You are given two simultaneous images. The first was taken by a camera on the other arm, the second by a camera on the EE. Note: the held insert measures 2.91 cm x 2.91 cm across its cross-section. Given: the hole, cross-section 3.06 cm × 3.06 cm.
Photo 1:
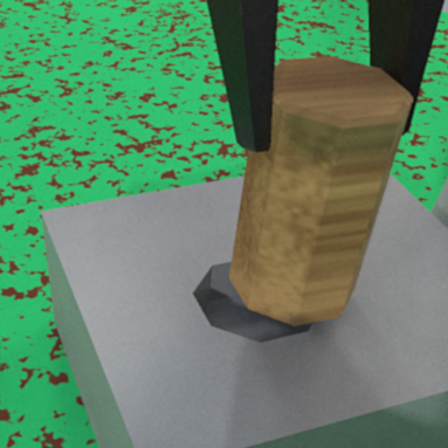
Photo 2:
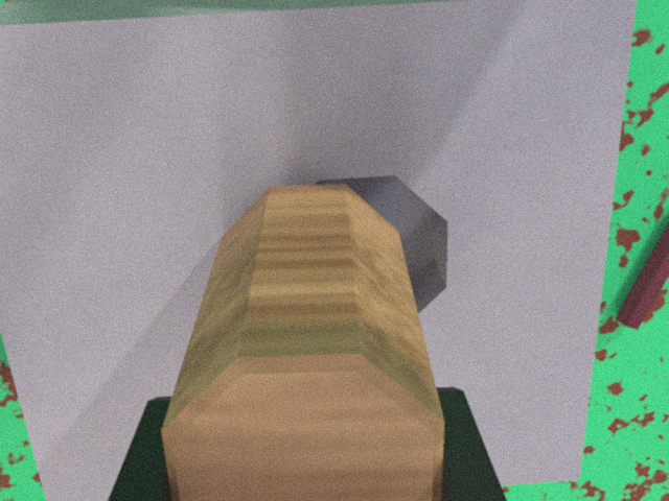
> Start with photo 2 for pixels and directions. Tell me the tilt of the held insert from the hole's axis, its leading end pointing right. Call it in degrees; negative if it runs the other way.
2
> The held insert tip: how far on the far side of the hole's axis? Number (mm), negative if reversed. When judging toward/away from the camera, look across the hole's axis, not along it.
-1.6
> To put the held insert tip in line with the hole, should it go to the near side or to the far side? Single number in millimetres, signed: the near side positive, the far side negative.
-1.6
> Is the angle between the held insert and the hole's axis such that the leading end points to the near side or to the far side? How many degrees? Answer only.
1° to the far side
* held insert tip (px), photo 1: (290, 287)
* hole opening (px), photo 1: (258, 296)
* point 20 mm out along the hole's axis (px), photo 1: (267, 231)
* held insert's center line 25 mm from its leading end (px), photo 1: (310, 202)
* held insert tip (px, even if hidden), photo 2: (311, 263)
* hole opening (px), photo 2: (359, 261)
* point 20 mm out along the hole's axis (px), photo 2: (371, 319)
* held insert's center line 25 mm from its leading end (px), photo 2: (309, 340)
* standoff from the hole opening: 1.8 mm
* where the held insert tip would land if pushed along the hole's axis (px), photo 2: (311, 259)
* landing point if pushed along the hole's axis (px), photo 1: (289, 292)
